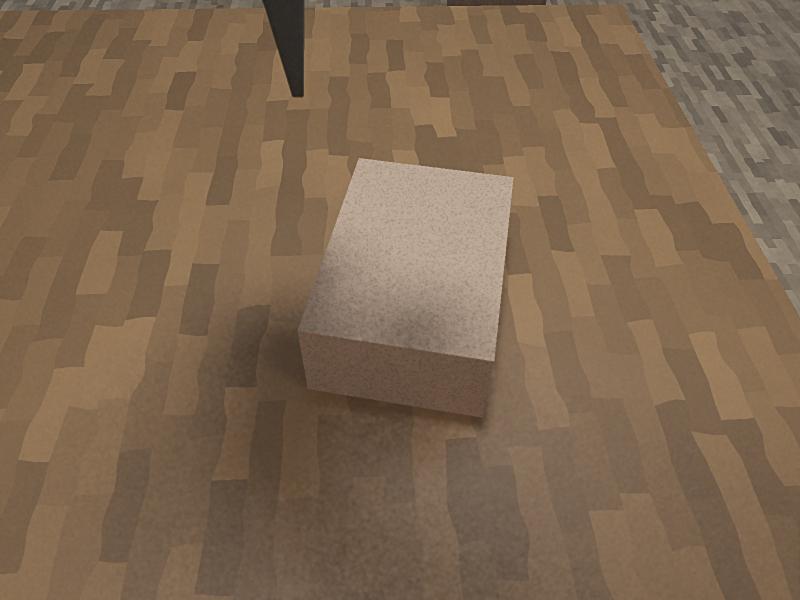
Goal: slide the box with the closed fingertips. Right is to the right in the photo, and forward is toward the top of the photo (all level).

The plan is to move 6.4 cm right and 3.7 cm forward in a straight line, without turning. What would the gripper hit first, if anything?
Nothing
